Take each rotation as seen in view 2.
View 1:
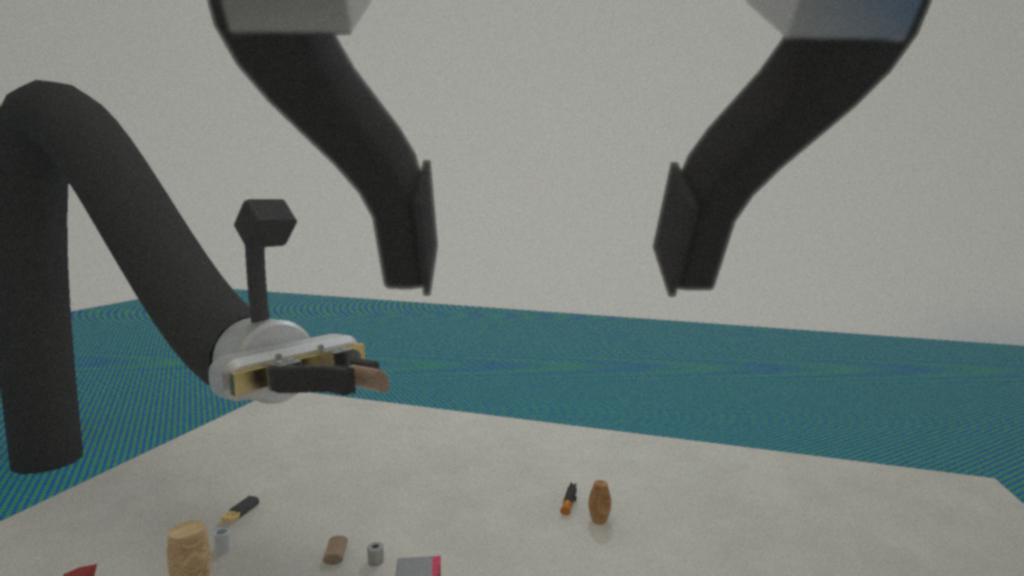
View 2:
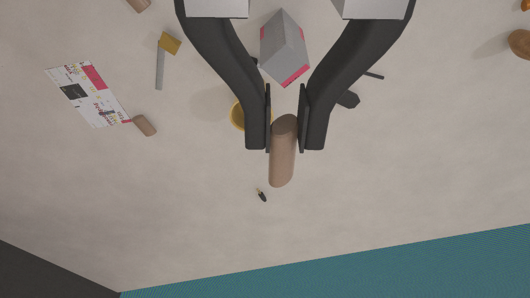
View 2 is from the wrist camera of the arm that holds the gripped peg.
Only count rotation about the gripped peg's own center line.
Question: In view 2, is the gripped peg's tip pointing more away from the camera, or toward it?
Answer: away
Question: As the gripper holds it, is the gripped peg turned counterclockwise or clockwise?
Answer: clockwise
